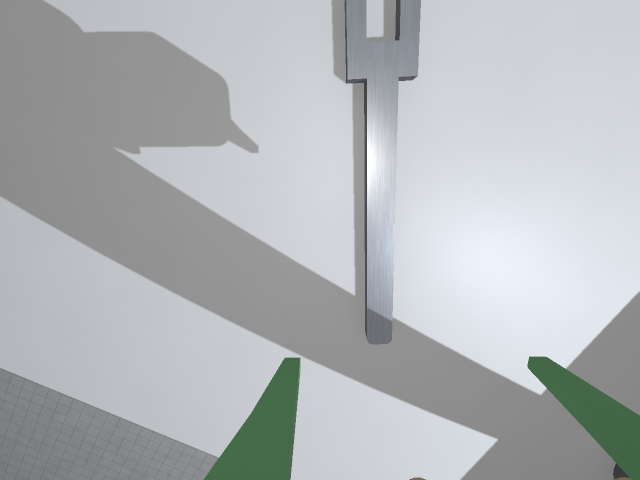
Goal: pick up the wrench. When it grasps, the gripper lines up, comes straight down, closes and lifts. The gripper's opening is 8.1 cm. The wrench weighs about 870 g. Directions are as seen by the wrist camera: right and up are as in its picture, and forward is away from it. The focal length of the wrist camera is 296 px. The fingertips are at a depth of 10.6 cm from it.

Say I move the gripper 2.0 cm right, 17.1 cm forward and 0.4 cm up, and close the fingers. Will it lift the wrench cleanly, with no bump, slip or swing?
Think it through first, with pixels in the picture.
Open fingertips: (334, 282) and (421, 281)
Their height above the table: 0.7 cm
Way in: clear.
The fingers overlap it by 0.7 cm from their tips.
Width at the pads: 2.3 cm
Once gripped, the pads press on it head-on.
Weight: about 870 g
Center of mass: (379, 178), 9.4 cm horizontally from the middle of where it's gripped
That's more twist than the pads can resist.
Answer: No

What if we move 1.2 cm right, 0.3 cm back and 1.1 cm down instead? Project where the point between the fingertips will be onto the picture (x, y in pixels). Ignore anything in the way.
(451, 396)

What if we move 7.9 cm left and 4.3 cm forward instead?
(228, 326)
